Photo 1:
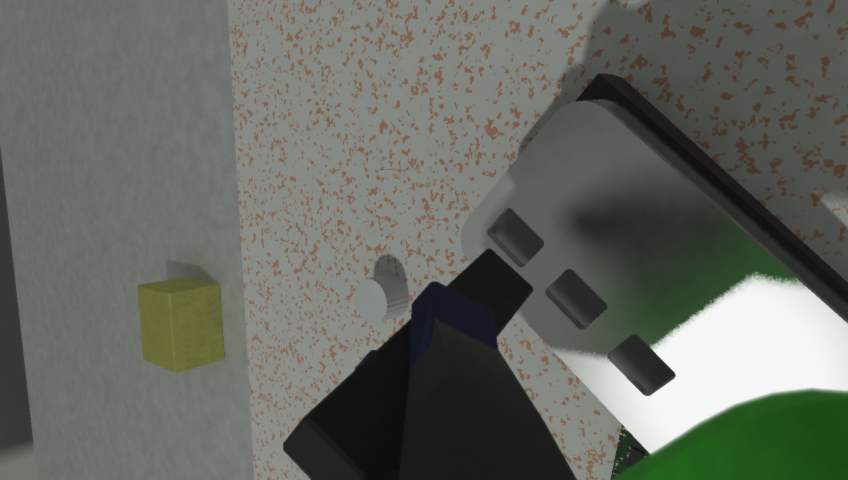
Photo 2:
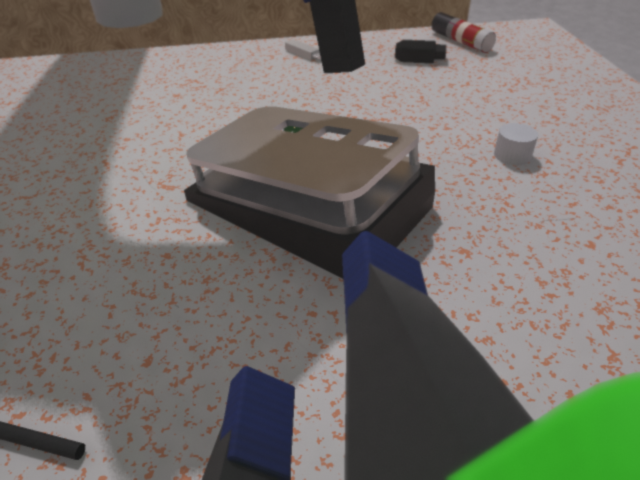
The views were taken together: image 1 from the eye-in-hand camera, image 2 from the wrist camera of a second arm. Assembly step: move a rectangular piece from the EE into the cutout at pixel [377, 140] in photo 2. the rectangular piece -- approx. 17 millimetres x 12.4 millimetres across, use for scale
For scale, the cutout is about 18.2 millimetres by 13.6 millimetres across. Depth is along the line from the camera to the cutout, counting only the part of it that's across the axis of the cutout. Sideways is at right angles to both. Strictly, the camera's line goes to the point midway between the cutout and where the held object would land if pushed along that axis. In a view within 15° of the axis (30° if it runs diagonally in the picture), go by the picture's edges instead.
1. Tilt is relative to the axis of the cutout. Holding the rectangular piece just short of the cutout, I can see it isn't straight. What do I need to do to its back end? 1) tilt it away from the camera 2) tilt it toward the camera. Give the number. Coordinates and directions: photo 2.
2
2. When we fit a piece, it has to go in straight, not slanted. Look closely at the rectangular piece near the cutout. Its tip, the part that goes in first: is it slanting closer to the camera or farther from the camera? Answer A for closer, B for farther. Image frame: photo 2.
A
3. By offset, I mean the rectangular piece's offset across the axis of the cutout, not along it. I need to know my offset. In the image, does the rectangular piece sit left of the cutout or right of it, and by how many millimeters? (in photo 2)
Left of it, 12.1 mm
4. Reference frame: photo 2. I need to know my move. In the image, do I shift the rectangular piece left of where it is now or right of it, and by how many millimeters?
Right of it, 12.1 mm
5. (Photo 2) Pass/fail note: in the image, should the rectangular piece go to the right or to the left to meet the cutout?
To the right
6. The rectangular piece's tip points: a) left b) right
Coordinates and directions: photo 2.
b
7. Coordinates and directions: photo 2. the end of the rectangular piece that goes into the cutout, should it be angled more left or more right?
left
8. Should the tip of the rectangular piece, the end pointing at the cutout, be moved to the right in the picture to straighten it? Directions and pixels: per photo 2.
No
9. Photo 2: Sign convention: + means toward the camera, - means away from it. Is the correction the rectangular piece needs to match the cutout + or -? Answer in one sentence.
The correction is +.
